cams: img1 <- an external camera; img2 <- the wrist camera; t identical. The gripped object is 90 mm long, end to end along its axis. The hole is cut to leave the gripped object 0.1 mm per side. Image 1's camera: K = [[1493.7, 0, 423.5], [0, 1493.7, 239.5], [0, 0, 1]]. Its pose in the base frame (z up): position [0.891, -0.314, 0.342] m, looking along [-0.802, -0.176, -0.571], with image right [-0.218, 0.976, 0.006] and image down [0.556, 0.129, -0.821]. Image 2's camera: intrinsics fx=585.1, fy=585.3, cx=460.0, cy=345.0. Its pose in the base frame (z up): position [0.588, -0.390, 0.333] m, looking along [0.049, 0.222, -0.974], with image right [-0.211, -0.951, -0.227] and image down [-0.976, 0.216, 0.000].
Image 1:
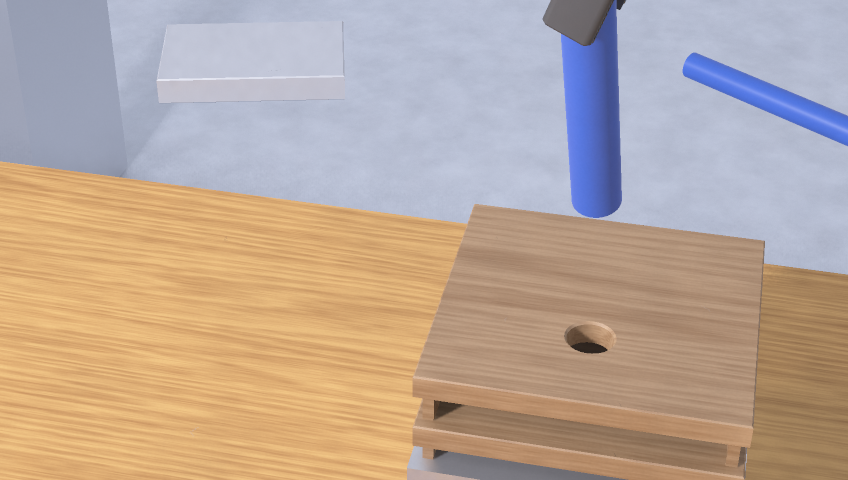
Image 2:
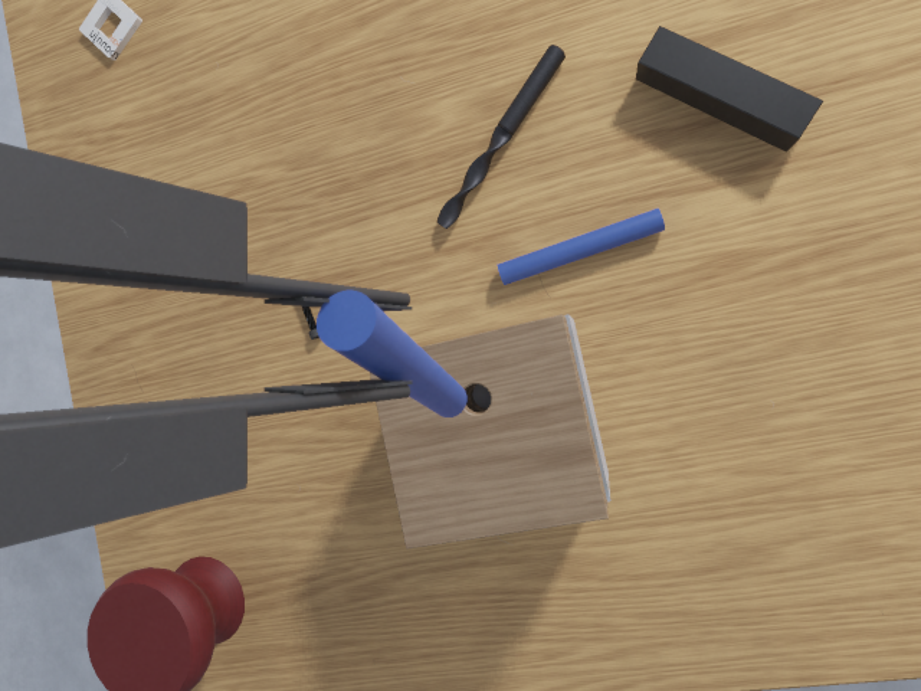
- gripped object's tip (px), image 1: (596, 199)
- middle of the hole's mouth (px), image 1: (590, 337)
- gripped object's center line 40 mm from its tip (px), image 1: (591, 78)
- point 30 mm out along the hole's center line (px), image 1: (598, 244)
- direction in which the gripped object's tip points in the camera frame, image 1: [0.12, 0.66, 0.74]
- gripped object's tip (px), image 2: (449, 399)
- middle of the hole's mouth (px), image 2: (475, 399)
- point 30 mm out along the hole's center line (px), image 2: (459, 406)
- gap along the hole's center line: 46.1 mm
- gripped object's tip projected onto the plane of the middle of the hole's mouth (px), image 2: (476, 389)
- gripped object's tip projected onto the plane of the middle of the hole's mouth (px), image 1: (584, 345)

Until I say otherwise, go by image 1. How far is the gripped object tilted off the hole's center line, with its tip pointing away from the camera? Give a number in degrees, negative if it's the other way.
14

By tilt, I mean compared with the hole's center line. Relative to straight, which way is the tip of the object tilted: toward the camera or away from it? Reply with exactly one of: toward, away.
away

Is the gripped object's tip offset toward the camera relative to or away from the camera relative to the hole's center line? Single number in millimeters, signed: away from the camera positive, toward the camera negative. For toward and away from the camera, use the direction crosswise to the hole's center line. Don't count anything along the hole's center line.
-3.8

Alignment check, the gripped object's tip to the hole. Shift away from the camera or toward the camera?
away

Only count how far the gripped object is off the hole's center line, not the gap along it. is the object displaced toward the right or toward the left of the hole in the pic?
toward the left

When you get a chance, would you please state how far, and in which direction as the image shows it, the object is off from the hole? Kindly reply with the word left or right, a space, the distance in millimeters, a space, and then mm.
left 1.4 mm

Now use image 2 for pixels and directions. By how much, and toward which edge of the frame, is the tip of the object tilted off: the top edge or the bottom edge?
15° toward the bottom edge
